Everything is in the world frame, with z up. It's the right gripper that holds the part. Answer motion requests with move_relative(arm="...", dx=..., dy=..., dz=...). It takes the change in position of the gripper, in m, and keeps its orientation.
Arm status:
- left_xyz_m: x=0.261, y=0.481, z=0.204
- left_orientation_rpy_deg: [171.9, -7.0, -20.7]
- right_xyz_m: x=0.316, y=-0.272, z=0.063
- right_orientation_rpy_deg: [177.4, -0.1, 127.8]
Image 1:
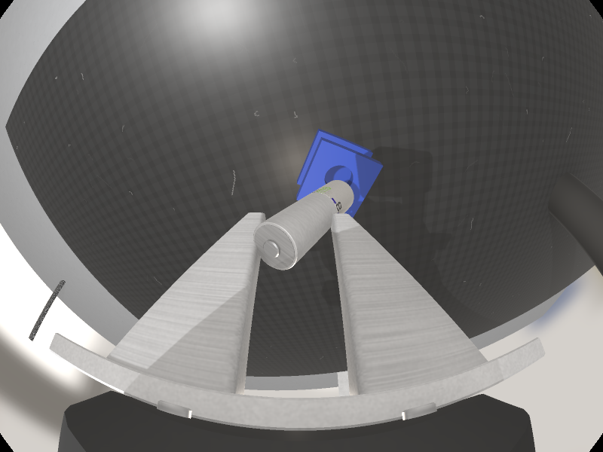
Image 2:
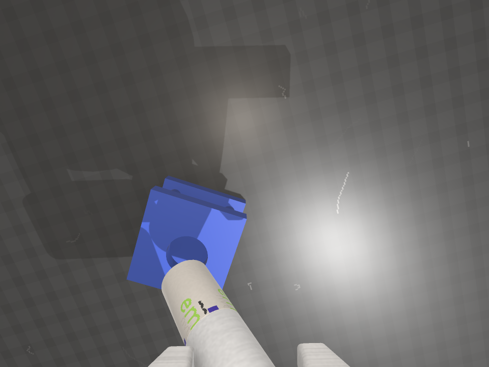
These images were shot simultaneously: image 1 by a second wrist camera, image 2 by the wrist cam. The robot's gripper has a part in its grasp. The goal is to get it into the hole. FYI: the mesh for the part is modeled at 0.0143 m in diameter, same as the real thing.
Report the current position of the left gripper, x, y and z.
x=0.261, y=0.481, z=0.204
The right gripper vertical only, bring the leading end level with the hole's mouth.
move_relative(arm="right", dx=0.000, dy=0.000, dz=-0.017)
